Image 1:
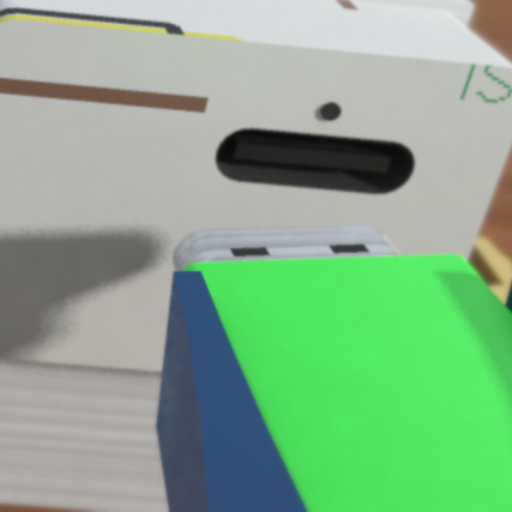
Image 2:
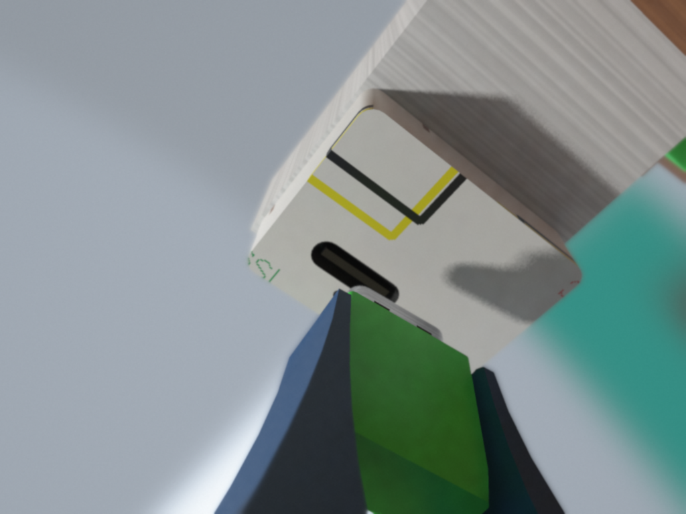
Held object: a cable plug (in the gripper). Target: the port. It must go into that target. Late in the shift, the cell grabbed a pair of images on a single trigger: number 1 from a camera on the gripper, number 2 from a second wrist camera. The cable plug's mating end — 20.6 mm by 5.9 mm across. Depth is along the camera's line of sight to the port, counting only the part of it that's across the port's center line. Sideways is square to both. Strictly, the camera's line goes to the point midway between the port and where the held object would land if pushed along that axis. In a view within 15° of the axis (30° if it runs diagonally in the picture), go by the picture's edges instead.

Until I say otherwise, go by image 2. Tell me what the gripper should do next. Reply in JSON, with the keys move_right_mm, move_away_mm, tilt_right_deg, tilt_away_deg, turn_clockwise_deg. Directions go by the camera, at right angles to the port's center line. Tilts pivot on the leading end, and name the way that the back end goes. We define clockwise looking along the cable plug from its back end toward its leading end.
{"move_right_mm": -7.5, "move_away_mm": -1.8, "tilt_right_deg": 2, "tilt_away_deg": 2, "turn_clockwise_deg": 6}

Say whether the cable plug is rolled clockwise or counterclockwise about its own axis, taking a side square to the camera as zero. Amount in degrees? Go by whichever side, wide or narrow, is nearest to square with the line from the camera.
clockwise, 33°
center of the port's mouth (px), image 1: [315, 161]
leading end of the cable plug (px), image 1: [279, 251]
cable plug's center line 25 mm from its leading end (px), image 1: [404, 457]
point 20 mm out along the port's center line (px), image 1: [393, 278]
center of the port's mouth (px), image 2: [355, 275]
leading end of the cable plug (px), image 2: [394, 318]
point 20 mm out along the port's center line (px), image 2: [352, 334]
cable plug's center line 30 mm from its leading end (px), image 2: [392, 438]
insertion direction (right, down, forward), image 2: [0.05, -0.49, 0.87]
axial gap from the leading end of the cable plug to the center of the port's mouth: 12.5 mm
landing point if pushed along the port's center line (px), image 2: [392, 282]
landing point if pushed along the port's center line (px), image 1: [243, 182]
